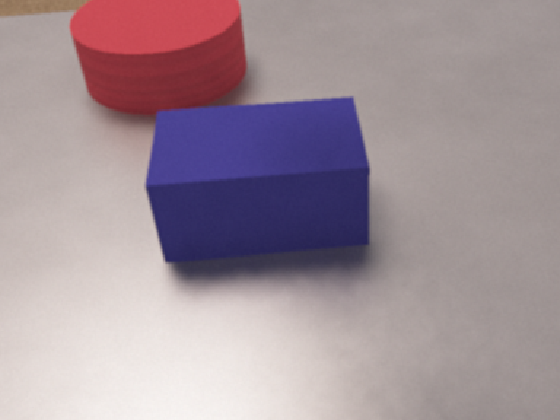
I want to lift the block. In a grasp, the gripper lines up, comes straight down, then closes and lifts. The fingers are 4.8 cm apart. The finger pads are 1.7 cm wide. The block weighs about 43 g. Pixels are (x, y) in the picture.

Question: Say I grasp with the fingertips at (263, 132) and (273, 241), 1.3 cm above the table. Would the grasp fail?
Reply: No
